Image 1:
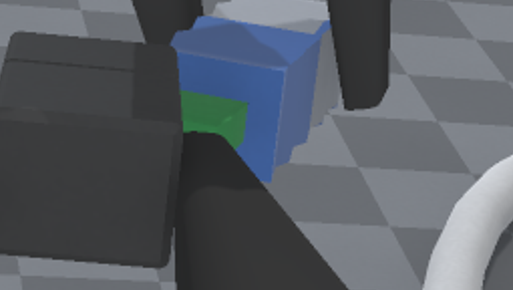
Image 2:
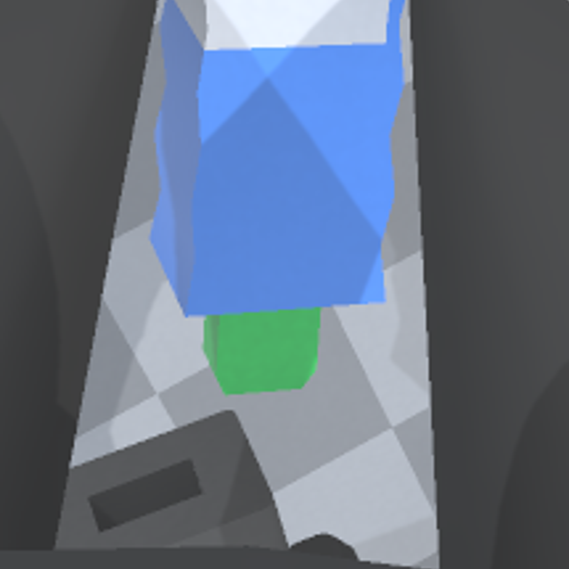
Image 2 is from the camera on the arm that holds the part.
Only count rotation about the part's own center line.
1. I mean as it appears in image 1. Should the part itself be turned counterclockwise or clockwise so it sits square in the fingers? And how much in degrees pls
counterclockwise, 16 deg
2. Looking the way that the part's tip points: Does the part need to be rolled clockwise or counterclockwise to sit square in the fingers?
clockwise
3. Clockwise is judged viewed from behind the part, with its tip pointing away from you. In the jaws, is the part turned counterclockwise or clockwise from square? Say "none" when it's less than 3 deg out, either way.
counterclockwise
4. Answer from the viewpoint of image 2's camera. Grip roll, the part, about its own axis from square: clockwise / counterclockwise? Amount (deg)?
counterclockwise, 16 deg
